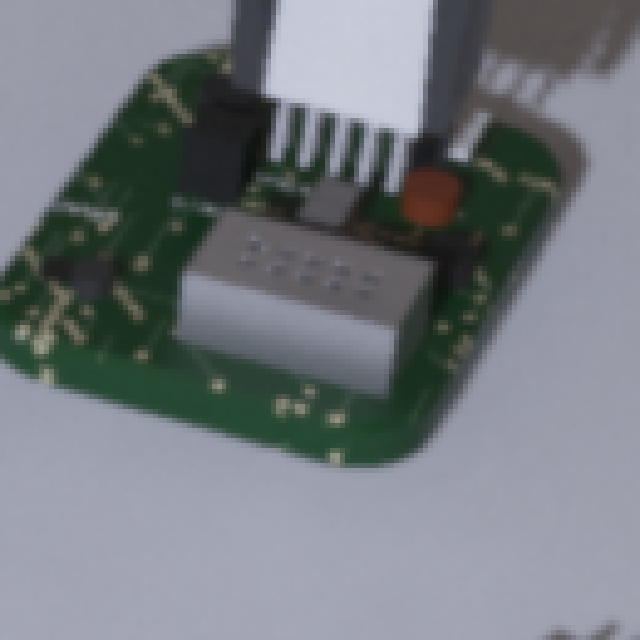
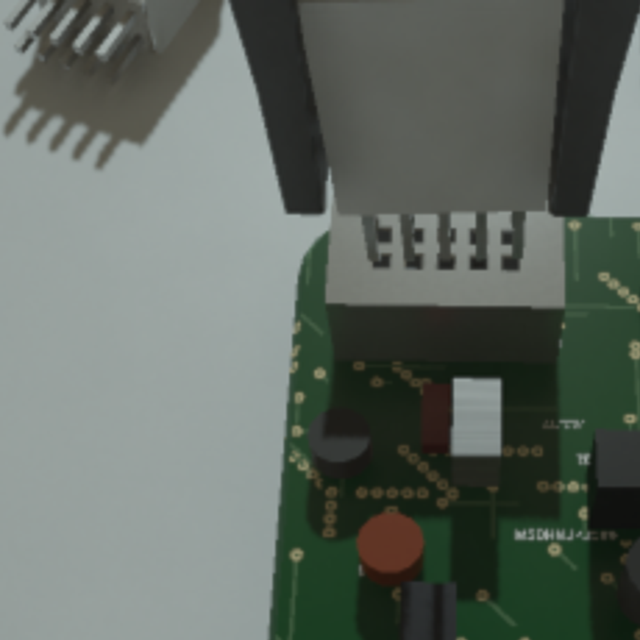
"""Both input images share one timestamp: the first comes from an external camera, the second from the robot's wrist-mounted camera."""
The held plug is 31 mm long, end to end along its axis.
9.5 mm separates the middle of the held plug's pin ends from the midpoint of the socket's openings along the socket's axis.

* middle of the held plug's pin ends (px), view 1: (338, 166)
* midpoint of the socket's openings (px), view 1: (310, 267)
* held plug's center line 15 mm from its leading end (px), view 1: (358, 53)
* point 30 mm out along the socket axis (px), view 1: (337, 48)
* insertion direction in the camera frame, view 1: [-0.03, 0.84, 0.54]
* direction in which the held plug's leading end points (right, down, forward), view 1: [-0.09, 0.87, 0.48]
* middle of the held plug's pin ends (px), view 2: (445, 240)
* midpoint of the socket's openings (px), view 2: (446, 248)
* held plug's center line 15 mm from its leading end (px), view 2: (439, 123)
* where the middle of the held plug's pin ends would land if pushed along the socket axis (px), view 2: (446, 305)
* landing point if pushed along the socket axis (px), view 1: (329, 235)
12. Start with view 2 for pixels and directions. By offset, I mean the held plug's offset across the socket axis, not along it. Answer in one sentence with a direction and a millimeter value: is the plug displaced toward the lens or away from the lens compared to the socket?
It is displaced 7.6 mm toward the lens.
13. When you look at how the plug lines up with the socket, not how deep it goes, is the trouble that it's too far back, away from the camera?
No
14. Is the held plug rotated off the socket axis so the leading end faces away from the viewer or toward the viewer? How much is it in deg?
away, 5°
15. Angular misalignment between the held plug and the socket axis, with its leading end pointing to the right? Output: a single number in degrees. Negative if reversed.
2
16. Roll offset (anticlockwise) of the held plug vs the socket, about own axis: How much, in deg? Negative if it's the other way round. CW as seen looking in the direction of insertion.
1
